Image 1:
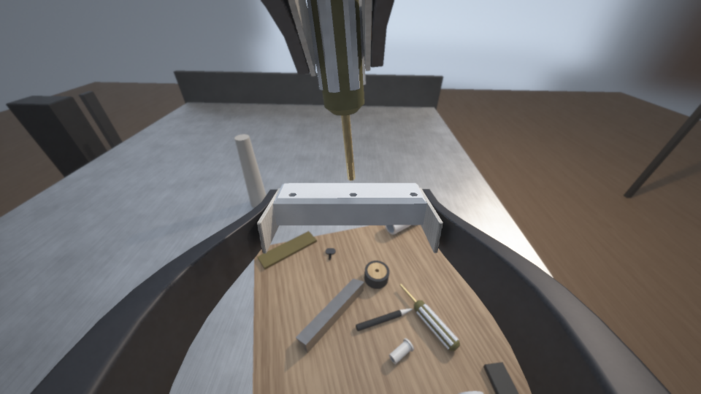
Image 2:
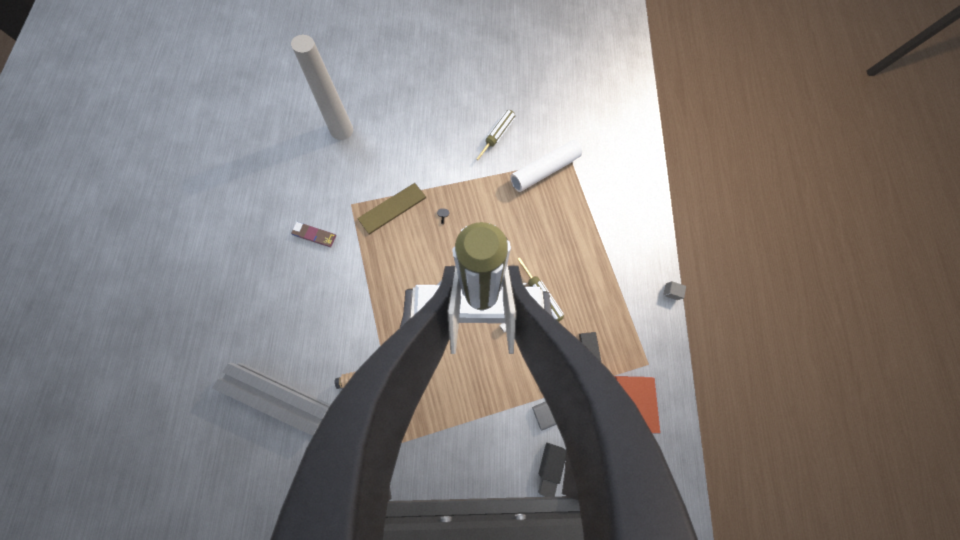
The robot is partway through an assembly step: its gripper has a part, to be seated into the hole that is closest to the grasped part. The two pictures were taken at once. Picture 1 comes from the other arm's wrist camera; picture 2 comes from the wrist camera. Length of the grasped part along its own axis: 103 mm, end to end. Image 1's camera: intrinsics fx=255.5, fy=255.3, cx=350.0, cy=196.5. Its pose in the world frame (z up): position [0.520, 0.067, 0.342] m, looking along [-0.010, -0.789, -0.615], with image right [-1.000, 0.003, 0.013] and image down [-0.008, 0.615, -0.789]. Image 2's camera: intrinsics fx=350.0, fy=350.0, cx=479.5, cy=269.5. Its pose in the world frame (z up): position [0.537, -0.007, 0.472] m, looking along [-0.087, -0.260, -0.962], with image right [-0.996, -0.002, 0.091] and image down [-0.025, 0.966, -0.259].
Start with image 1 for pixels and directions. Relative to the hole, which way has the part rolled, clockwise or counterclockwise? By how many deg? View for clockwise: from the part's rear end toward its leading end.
Hard to tell from this view: probably between 14.0° clockwise and 26.0° counterclockwise. A closer look or another angle would help.
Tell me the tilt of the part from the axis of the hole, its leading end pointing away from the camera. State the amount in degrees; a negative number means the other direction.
4.9
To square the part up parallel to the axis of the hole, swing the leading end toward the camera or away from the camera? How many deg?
Toward, 4.9°
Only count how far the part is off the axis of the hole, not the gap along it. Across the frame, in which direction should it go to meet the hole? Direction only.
right
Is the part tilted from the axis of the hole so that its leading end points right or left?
Right
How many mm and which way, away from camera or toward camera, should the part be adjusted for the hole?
2.8 mm away from the camera.
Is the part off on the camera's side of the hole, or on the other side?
the camera's side
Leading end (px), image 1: x=351, y=179
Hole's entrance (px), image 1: x=353, y=194
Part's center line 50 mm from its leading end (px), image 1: x=340, y=68
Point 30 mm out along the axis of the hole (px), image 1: x=353, y=139
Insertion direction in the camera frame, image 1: [0.00, 0.86, 0.52]
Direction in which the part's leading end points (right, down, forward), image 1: [0.08, 0.81, 0.58]
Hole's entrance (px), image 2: x=481, y=308
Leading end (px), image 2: x=481, y=307
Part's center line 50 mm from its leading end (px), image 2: x=481, y=286
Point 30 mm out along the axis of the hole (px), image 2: x=486, y=292
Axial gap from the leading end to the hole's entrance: 10.5 mm
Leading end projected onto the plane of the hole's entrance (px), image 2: x=480, y=312
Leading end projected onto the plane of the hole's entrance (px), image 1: x=351, y=197
